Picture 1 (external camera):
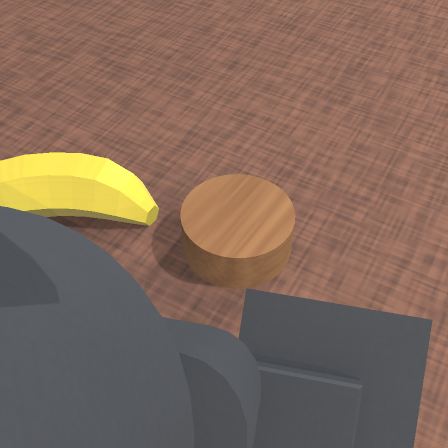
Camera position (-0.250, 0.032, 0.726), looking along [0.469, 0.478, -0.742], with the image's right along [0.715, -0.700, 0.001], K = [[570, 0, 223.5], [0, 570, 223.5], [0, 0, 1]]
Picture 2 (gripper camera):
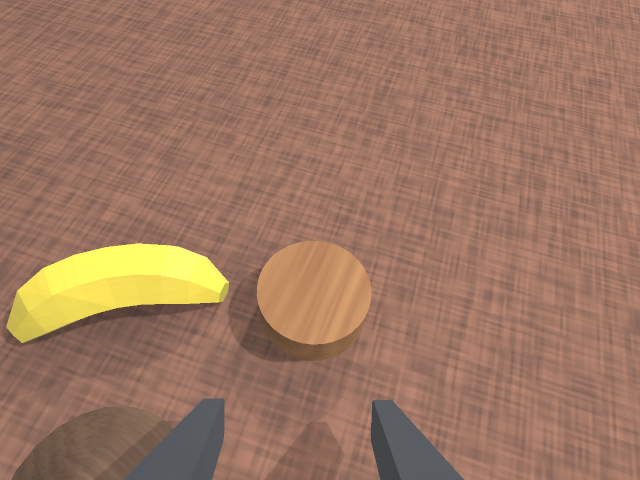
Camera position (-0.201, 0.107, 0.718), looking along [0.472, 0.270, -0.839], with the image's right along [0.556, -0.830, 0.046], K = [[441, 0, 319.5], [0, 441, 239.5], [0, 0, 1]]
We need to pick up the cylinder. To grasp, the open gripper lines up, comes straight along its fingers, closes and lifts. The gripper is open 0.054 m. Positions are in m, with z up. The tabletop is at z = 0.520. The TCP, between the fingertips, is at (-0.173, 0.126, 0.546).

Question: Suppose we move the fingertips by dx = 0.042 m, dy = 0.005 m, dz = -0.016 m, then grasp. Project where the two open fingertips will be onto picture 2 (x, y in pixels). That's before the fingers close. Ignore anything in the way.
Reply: (282, 334) and (403, 336)

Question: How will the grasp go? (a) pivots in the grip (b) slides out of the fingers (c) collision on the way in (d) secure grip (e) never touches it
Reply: c

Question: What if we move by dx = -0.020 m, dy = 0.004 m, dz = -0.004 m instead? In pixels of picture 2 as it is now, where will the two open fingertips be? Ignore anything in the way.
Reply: (179, 461) and (331, 461)

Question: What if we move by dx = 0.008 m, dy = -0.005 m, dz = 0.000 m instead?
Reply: (247, 406) and (392, 407)

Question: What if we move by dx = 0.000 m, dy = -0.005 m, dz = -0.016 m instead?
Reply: (239, 433) and (376, 434)
